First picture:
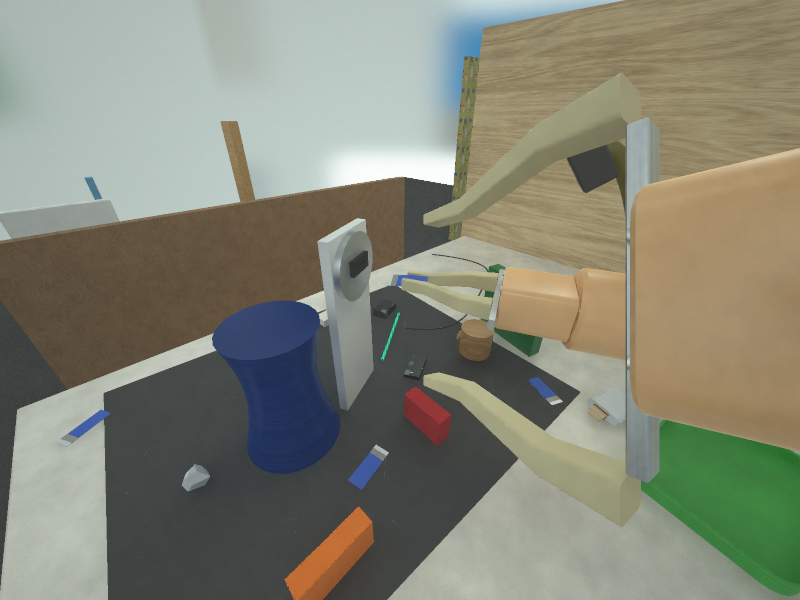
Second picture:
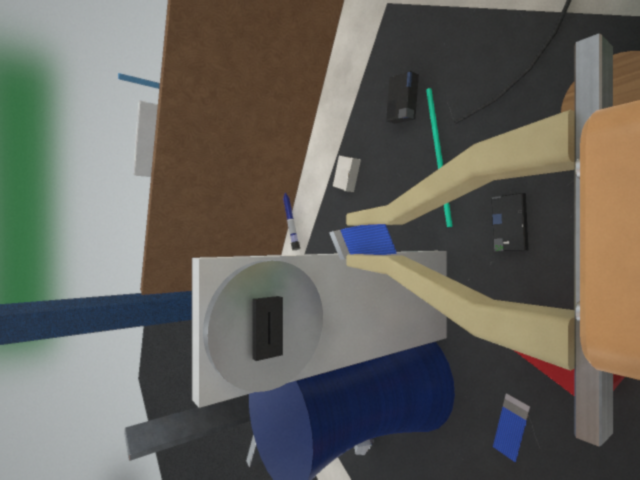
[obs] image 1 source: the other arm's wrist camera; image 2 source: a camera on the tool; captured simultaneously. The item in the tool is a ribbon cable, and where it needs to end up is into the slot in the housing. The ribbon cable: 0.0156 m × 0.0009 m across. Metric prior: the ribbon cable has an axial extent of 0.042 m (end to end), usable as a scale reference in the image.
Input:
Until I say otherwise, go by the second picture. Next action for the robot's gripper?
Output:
Swing the ribbon cable's back end 5° toward the bottom of the picture and 7° to the far side, pivoting on its tip. Twist it 22° clockwise, as seen from its back end. Move the ribbon cable 47 mm toward the bottom of the picture and 24 mm to the near side. Then guide it straight in.
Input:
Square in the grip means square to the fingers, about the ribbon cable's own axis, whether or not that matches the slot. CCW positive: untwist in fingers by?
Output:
-23°
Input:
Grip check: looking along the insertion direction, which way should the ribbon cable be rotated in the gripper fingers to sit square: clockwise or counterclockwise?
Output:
Clockwise
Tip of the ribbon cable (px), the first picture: [388, 280]
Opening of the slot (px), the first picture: [361, 264]
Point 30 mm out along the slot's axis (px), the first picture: [391, 269]
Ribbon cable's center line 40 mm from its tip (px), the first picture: [425, 281]
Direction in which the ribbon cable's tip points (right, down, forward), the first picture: [-0.97, -0.05, 0.26]
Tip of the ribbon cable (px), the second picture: [335, 245]
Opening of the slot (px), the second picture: [269, 328]
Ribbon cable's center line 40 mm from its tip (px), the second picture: [386, 237]
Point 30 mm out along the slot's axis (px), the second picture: [303, 342]
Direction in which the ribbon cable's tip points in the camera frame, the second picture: [-0.52, 0.11, 0.85]
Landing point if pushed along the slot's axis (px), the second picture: [324, 245]
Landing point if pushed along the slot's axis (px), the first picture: [379, 278]
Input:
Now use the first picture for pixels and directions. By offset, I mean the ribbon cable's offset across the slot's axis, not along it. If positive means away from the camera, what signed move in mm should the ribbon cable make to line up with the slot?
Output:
-52 mm
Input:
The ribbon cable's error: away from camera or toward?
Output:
Away from the camera.
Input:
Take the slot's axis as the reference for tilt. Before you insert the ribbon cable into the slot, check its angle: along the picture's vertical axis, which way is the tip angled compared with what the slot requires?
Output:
Down
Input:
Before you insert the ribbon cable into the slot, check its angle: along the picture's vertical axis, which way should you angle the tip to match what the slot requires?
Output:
Up
